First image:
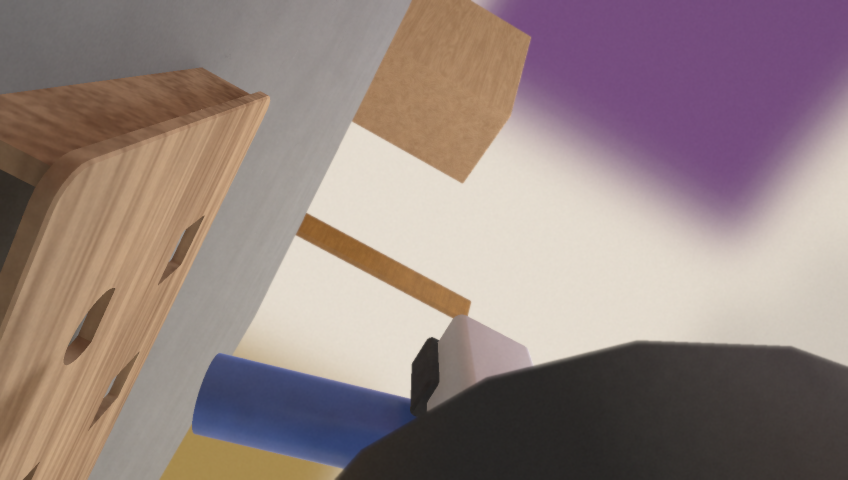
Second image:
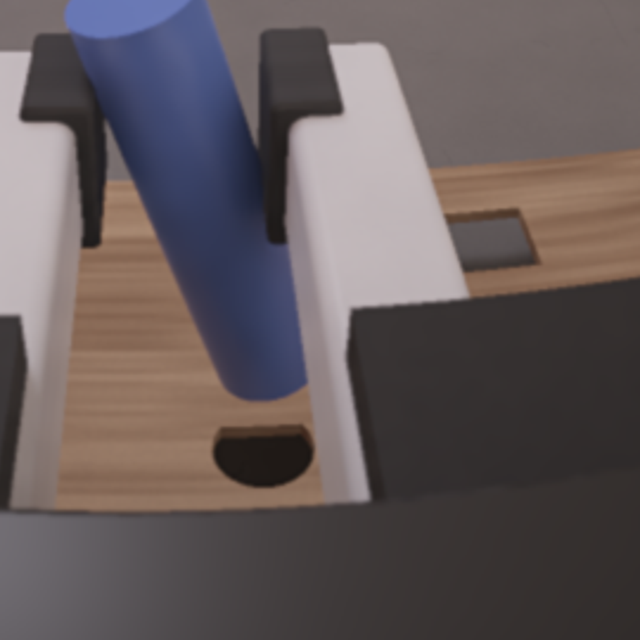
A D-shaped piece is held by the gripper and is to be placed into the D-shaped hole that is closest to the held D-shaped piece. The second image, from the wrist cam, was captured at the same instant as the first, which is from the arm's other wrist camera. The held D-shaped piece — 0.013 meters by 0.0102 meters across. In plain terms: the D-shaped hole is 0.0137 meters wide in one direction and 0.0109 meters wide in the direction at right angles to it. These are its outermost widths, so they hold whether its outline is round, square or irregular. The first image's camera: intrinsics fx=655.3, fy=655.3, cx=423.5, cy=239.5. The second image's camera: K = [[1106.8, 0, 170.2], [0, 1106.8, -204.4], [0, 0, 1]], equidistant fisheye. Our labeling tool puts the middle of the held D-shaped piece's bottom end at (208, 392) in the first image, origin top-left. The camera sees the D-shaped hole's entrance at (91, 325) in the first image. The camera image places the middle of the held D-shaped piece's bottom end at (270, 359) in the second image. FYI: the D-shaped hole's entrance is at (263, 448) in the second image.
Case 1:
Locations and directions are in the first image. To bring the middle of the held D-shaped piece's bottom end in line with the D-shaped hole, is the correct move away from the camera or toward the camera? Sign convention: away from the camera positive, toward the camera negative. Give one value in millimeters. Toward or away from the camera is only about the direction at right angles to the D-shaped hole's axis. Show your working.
The first image: tip at (208, 392), D-shaped hole at (91, 325)
The second image: tip at (270, 359), D-shaped hole at (263, 448)
Let g be the gap along the axis, d the offset away from the first image's camera, and s the offset downward in the first image
s ≈ 1.4 mm
In the first image it looks 20.2 mm out along the axis: 0.98 g + 0.22 d = 20.2
In the second image it looks 10.9 mm out along the axis: 0.6 g + 0.7 d - 0.38 s = 10.9
Solving: g = 21.0 mm, d = -1.7 mm
So: 1.7
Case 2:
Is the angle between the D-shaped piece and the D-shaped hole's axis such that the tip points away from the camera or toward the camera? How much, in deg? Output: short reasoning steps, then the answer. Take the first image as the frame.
If it were straight, the D-shaped piece would be seen about 88° from end-on
It's seen about 78° from end-on
Its back end leans 88 - 78 = 10° toward the camera, so its tip points away from the camera
So: Away, 10°
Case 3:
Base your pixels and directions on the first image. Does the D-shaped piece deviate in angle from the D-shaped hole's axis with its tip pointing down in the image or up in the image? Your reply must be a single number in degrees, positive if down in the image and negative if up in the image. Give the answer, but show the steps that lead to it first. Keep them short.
Tip at (208, 392)
20 mm back along its center line: (330, 421)
If it were straight, that would be at (319, 446)
The difference has a component of 26.8 px up in the image
At about 6.49 px/mm, that's 26.8 / 6.49 = 4.1 mm
Its back end leans asin(4.1 / 20) = 12° that way, so its tip points down in the image
So: 12
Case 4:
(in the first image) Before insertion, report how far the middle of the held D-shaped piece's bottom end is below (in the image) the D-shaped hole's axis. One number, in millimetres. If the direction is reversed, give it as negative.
1.4
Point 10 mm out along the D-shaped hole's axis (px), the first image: (149, 354)
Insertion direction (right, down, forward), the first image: [-0.87, -0.47, -0.13]
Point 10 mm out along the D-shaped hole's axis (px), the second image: (265, 402)
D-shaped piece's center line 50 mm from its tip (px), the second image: (142, 24)
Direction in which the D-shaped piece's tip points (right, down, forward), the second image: [0.29, 0.90, 0.33]
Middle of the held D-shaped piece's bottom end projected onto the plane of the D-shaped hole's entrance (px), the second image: (264, 462)
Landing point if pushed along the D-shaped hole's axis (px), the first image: (83, 332)
